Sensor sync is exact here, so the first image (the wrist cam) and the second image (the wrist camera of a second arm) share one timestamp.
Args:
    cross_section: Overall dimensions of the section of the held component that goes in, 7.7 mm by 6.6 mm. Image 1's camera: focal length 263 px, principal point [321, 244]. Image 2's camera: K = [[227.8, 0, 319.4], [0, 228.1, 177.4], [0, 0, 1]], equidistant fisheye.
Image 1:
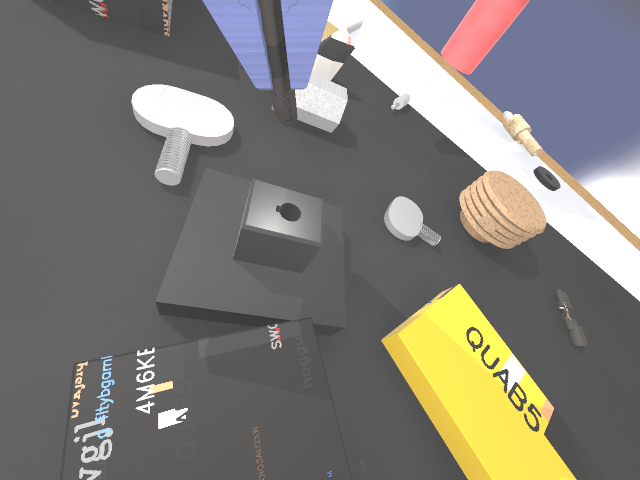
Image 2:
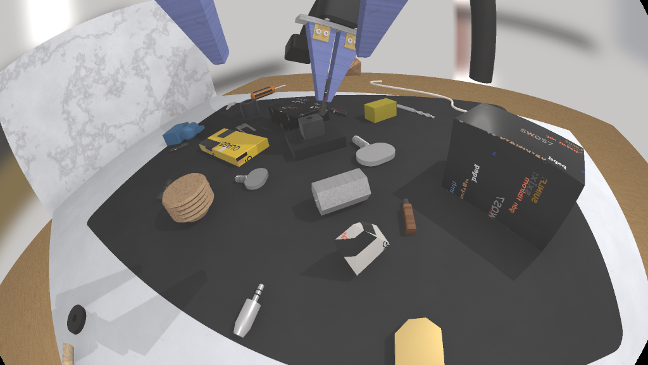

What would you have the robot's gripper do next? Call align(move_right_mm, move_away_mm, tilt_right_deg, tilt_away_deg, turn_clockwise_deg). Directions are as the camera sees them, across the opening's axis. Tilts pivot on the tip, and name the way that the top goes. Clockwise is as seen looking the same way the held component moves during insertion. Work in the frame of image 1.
align(11.5, -28.0, 20, 14, -12)
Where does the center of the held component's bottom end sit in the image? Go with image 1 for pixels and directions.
[288, 122]
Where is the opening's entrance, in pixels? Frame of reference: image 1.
[290, 212]
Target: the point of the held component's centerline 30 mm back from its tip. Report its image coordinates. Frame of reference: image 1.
[274, 22]
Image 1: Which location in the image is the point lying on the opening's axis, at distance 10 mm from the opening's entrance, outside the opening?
[300, 192]
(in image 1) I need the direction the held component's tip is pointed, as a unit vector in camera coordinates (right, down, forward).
[0.00, 0.39, 0.92]
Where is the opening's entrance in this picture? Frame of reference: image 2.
[309, 118]
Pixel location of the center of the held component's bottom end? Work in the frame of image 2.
[320, 115]
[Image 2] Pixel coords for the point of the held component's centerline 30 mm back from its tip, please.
[325, 88]
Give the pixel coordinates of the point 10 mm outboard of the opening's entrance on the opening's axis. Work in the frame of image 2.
[307, 110]
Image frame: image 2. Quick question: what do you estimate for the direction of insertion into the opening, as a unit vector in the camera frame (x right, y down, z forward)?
[0.14, 0.79, 0.59]
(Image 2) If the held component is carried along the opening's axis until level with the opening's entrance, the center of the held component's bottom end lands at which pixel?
[322, 124]
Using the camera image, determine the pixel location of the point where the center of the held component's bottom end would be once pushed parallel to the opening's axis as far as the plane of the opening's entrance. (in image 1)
[280, 147]
